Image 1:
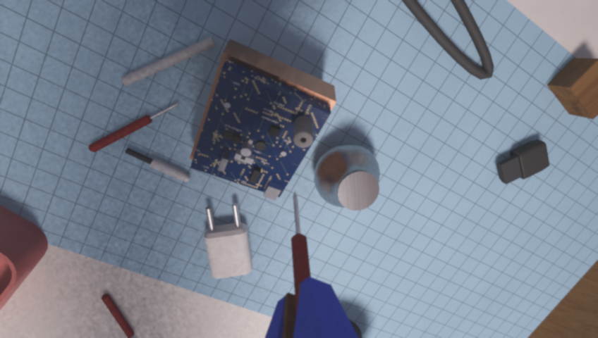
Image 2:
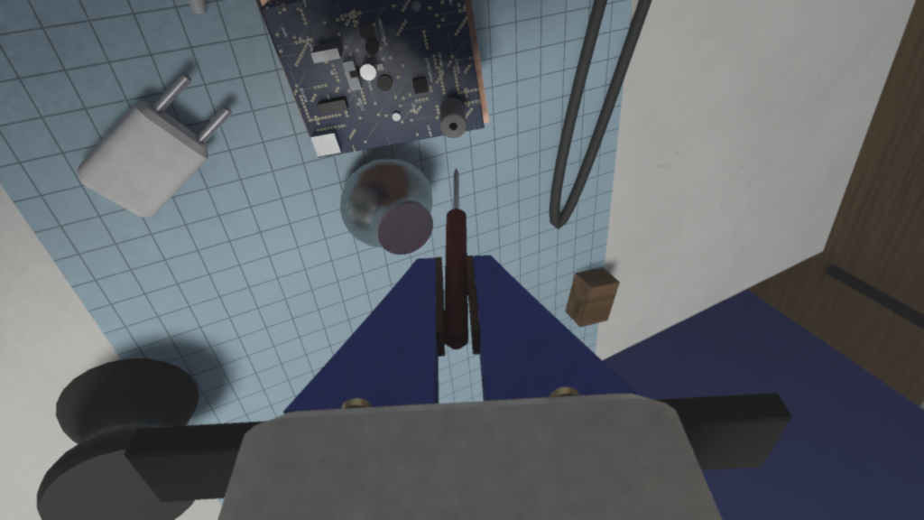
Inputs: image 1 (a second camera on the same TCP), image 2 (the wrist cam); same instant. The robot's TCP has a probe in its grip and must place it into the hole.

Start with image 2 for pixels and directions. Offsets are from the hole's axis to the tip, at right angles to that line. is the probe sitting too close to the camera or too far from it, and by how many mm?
too close to the camera, 4 mm
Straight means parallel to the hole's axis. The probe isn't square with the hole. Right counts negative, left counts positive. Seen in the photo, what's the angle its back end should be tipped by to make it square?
-2.5°
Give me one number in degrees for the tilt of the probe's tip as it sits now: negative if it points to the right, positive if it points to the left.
-2.5°
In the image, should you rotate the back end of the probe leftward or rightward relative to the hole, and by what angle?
Rightward, 2.5°
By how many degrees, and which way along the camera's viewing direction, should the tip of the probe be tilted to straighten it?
8.3° away from the camera
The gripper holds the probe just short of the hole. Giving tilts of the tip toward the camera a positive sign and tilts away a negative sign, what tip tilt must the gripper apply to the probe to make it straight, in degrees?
-8.3°
